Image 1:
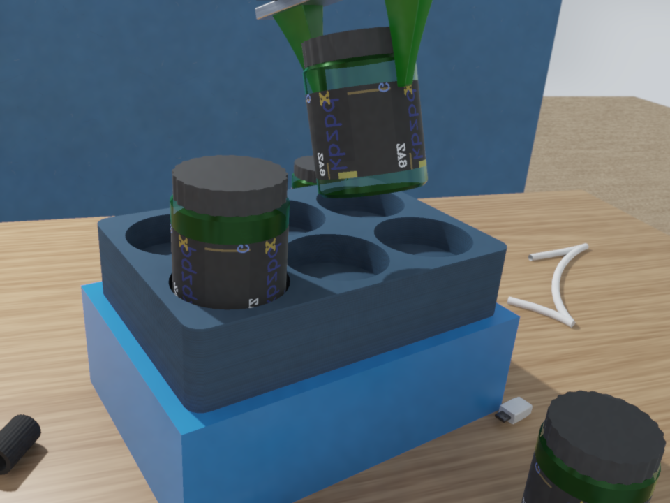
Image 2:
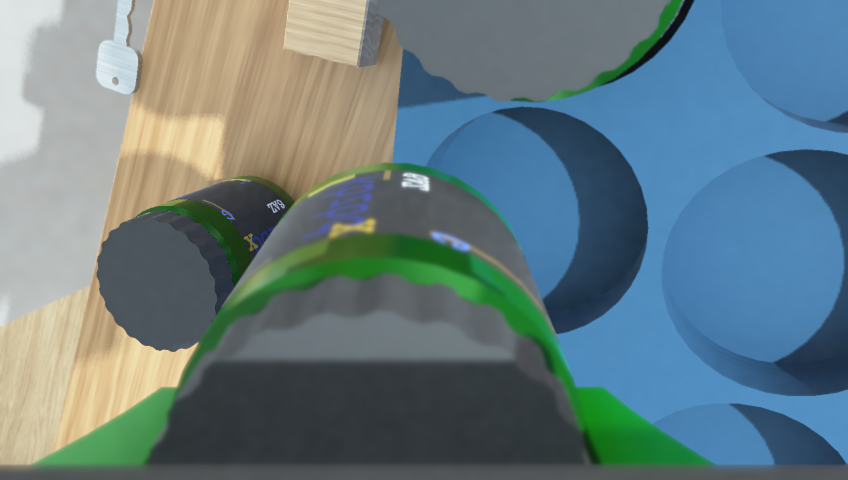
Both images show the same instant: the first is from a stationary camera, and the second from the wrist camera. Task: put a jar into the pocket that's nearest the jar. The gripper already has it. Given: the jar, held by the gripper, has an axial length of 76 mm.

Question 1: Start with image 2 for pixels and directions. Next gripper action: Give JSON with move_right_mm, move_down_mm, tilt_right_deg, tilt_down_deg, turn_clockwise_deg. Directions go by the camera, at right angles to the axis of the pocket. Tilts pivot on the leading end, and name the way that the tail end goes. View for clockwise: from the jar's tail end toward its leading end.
{"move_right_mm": 19.6, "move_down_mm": -4.5, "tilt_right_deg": -18, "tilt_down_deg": -1, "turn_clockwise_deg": 0}
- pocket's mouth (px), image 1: [335, 255]
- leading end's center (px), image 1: [373, 189]
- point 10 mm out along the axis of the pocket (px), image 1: [337, 239]
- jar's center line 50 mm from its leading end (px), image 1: [361, 91]
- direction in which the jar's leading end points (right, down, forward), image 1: [0.13, 0.97, 0.18]
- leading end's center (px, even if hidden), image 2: [394, 291]
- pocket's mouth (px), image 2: [525, 226]
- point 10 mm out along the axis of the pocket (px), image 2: [517, 236]
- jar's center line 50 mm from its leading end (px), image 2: [382, 409]
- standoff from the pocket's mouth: 44.4 mm
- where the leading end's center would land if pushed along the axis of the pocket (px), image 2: [451, 236]
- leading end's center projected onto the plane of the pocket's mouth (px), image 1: [365, 266]

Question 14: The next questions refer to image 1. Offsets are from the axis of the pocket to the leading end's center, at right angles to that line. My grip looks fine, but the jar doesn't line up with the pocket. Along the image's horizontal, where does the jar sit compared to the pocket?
To the right of it.

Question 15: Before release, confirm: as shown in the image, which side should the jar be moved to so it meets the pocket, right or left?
Left
